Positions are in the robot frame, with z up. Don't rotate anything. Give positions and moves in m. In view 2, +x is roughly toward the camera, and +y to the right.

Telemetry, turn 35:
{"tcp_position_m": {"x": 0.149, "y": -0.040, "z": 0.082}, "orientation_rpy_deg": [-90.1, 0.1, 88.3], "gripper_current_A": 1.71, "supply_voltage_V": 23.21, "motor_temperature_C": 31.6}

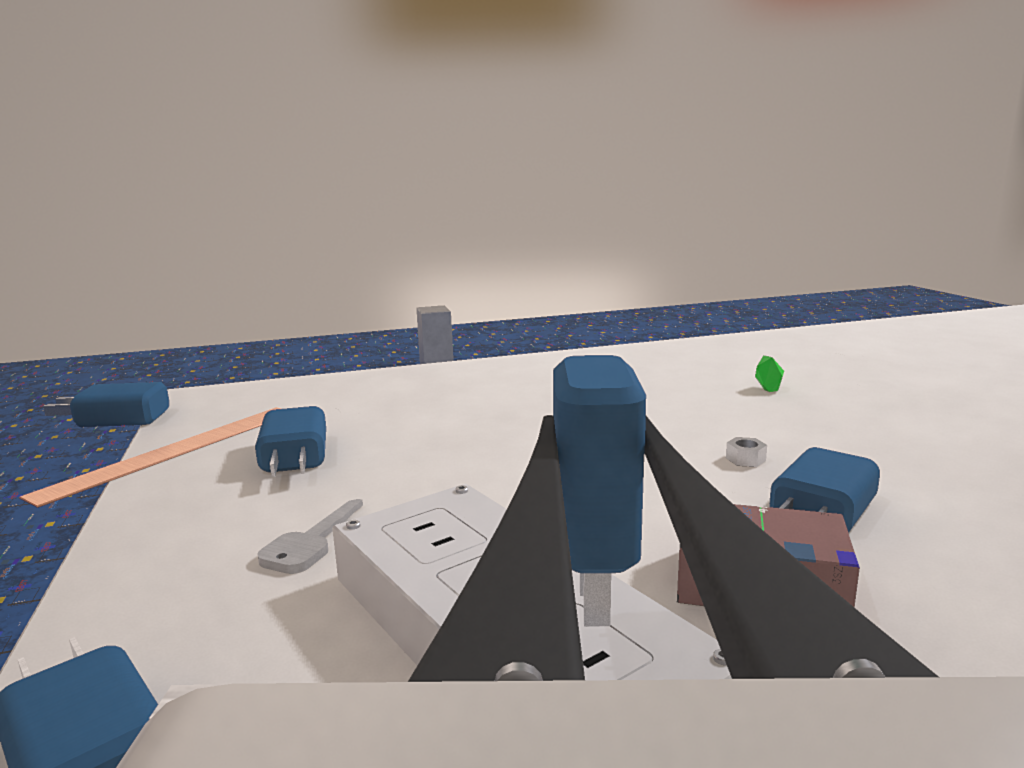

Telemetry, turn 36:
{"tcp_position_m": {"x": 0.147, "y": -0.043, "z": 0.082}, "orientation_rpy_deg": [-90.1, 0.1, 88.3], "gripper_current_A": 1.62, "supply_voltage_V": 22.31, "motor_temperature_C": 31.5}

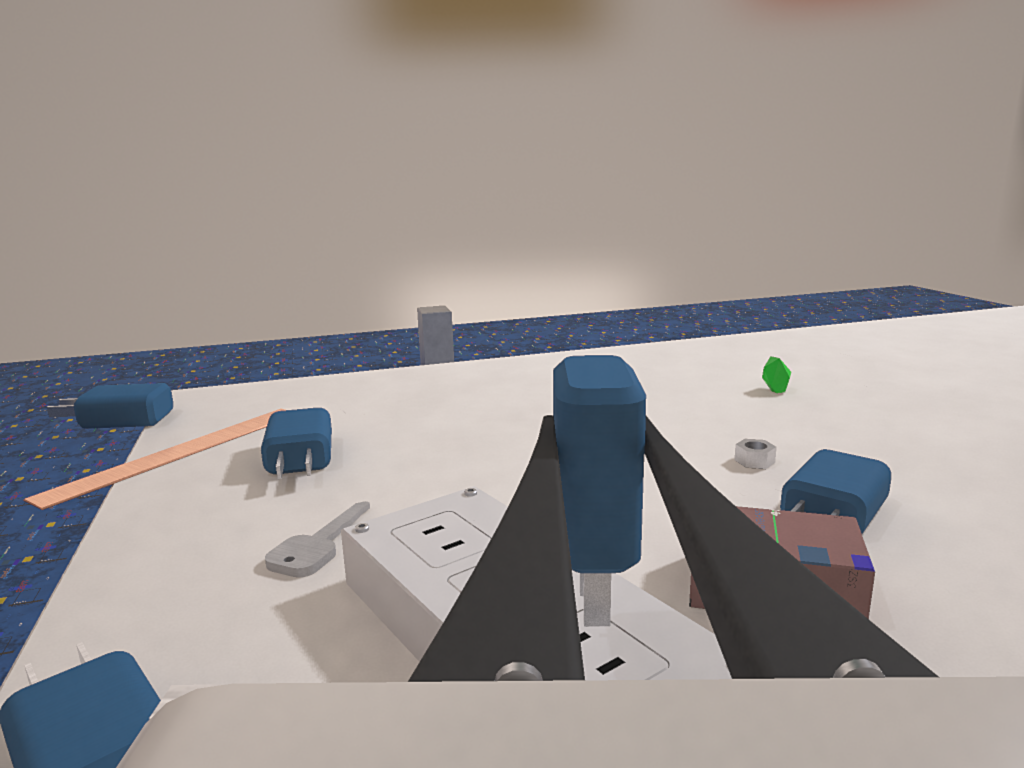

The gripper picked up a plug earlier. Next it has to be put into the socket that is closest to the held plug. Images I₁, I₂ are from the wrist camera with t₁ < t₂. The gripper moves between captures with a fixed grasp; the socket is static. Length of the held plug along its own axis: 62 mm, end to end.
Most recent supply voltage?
22.31 V
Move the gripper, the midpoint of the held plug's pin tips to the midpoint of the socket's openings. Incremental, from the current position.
{"x": 0.000, "y": 0.000, "z": -0.012}
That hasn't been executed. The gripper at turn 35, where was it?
{"x": 0.149, "y": -0.040, "z": 0.082}
